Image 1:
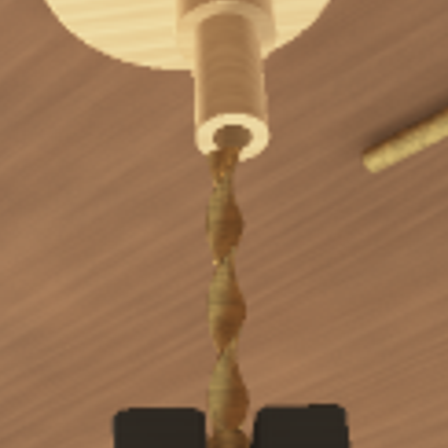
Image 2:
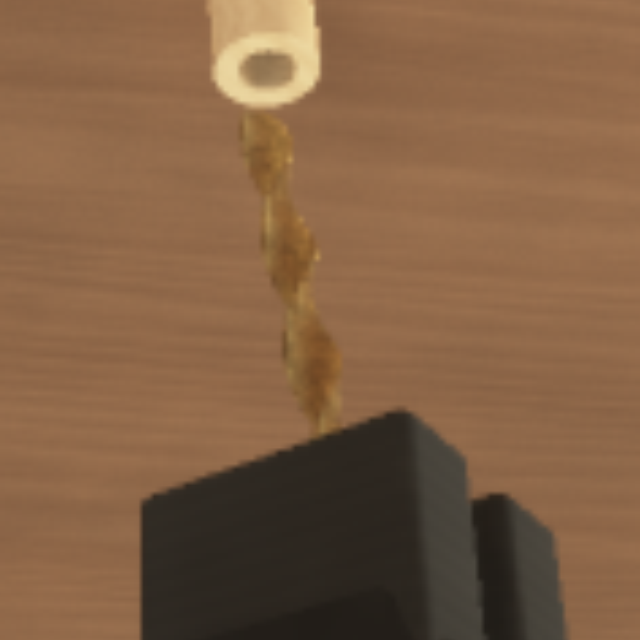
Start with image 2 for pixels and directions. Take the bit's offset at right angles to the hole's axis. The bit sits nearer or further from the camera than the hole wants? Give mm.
Further, 1.8 mm.

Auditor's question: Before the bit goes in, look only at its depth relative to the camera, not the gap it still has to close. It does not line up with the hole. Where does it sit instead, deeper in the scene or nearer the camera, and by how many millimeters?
Deeper in the scene, 1.8 mm

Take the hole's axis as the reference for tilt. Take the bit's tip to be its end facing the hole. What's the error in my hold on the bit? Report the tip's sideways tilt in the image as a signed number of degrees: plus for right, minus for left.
-5°

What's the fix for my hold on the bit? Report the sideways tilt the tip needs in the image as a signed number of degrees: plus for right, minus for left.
5°

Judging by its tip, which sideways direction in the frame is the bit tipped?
Left

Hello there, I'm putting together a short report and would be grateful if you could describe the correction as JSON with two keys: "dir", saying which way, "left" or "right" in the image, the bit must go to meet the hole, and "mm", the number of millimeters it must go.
{"dir": "right", "mm": 0.7}

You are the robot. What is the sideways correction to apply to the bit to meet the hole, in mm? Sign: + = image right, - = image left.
+0.7 mm
